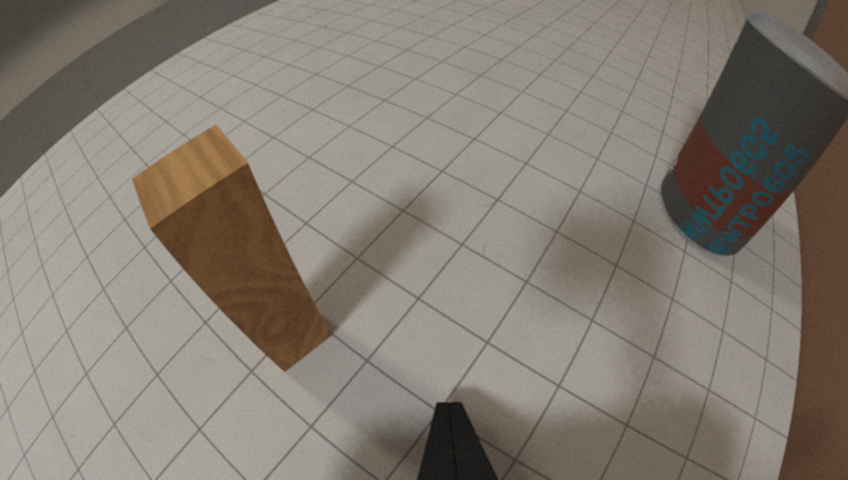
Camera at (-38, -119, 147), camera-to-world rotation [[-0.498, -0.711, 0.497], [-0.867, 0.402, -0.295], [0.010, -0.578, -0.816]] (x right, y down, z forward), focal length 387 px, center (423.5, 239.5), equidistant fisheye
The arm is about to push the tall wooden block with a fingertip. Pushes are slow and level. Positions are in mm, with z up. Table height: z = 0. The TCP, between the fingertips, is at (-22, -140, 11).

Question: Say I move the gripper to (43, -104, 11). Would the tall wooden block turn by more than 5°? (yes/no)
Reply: yes

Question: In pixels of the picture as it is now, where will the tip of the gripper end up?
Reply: (286, 307)

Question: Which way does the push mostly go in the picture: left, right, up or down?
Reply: left

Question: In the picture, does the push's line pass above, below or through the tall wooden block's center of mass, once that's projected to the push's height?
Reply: Above it

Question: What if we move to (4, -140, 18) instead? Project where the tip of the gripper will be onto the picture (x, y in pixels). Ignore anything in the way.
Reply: (411, 341)
